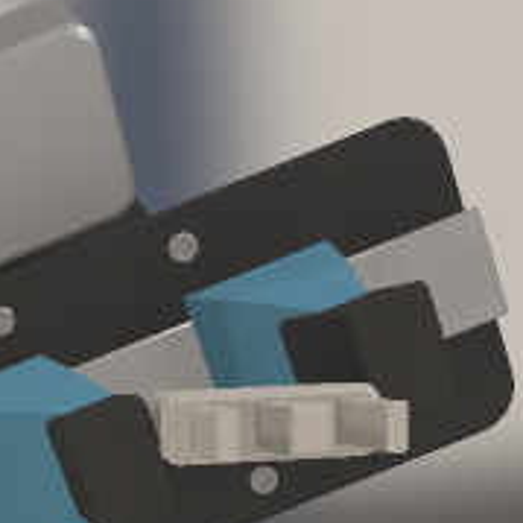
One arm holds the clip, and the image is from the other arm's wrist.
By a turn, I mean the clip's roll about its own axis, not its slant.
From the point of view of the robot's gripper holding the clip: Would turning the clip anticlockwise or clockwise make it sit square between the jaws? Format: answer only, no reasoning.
clockwise
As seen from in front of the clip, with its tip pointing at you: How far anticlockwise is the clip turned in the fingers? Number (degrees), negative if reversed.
-18
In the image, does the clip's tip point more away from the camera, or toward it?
toward
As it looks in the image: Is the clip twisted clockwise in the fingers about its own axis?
yes
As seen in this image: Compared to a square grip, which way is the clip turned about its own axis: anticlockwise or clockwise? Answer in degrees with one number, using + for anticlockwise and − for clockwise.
-18
